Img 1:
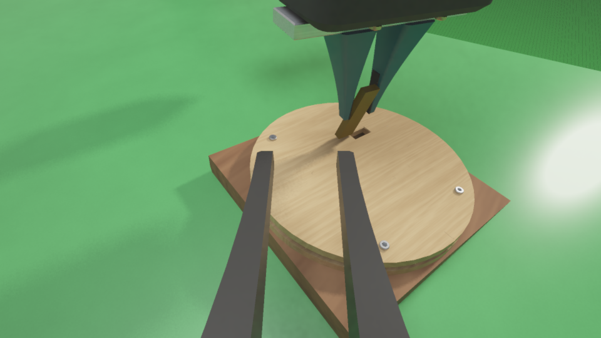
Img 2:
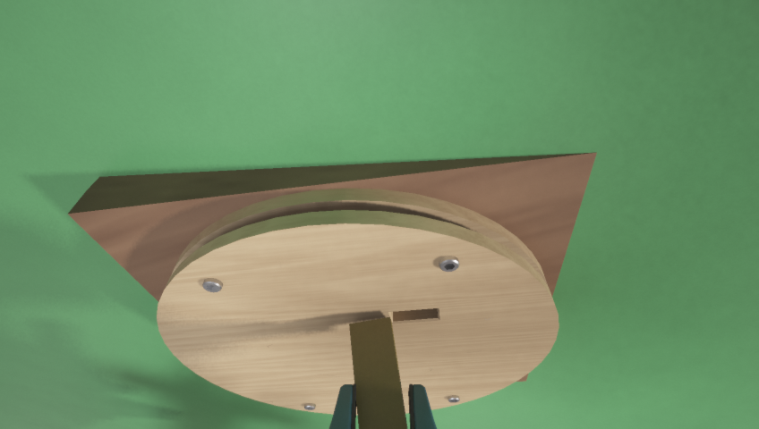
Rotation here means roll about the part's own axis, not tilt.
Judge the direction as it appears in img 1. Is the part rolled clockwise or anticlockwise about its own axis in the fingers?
Anticlockwise
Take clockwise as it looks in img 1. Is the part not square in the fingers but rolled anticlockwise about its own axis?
Yes
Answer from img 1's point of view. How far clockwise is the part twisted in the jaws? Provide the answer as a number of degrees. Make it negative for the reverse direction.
-7
